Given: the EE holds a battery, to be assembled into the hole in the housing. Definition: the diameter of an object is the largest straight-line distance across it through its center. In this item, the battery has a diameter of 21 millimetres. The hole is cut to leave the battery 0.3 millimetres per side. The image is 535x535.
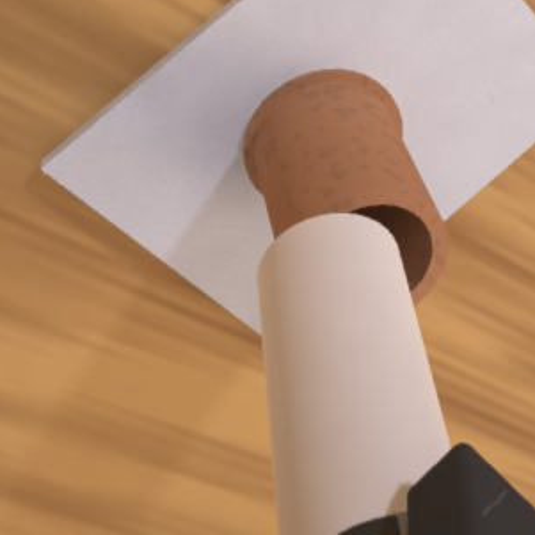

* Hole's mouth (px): (369, 261)
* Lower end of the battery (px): (329, 268)
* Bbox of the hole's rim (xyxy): [303, 204, 432, 316]
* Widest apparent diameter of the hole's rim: 136 px
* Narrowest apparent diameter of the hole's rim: 103 px
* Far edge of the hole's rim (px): (385, 309)
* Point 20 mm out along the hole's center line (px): (401, 349)
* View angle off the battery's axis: 43.9 degrees
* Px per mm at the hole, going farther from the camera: 4.8
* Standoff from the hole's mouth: 11 mm
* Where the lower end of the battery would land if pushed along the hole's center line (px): (314, 222)
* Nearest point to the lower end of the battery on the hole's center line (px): (386, 307)
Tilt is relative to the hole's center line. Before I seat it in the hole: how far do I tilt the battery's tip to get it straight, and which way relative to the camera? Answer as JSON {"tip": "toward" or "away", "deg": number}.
{"tip": "away", "deg": 3.0}
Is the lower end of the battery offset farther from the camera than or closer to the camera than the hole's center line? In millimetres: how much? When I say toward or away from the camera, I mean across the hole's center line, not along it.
Closer, 11 mm
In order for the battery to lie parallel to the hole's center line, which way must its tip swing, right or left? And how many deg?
Left, 5.4 degrees
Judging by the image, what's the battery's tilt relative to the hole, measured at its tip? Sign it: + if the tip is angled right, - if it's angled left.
5.4°
